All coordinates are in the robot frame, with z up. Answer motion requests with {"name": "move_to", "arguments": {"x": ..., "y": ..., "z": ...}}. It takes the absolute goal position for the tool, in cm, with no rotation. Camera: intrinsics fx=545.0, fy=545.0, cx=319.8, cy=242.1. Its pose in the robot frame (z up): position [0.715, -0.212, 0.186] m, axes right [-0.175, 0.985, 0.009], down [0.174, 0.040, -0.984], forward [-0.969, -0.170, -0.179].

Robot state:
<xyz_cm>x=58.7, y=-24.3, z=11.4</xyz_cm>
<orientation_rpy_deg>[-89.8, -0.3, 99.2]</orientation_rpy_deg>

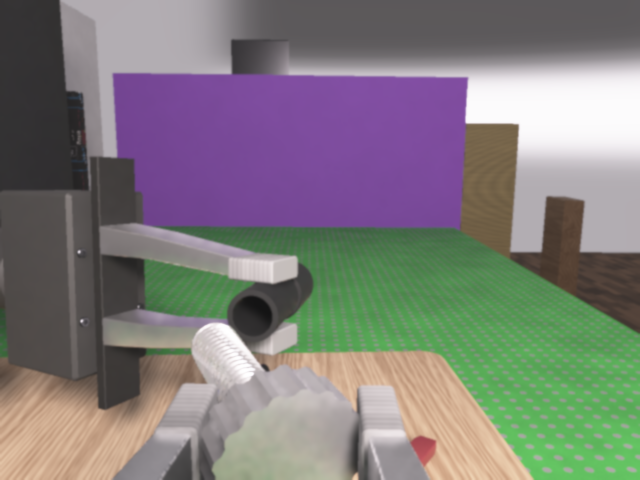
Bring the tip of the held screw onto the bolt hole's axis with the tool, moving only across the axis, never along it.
{"name": "move_to", "arguments": {"x": 58.7, "y": -23.9, "z": 11.6}}
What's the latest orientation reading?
[-89.8, -0.3, 99.2]
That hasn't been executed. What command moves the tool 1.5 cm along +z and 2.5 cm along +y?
{"name": "move_to", "arguments": {"x": 58.7, "y": -21.8, "z": 12.9}}
